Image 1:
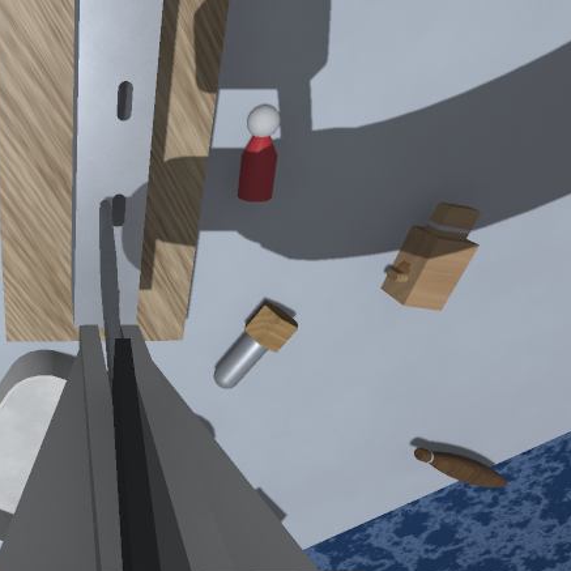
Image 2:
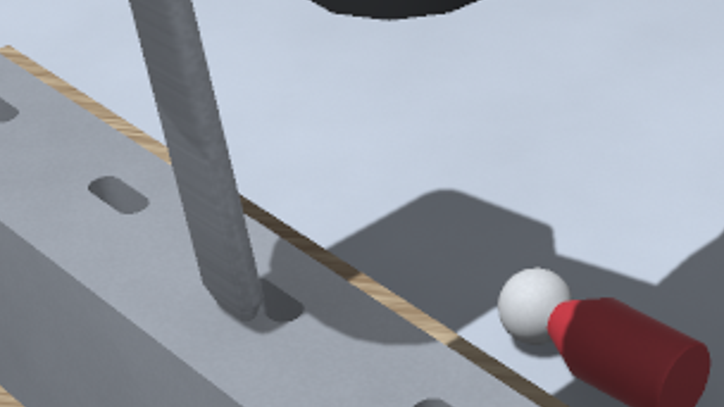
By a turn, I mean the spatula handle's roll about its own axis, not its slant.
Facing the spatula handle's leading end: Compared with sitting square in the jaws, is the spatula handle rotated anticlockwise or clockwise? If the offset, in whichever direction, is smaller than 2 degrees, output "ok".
ok
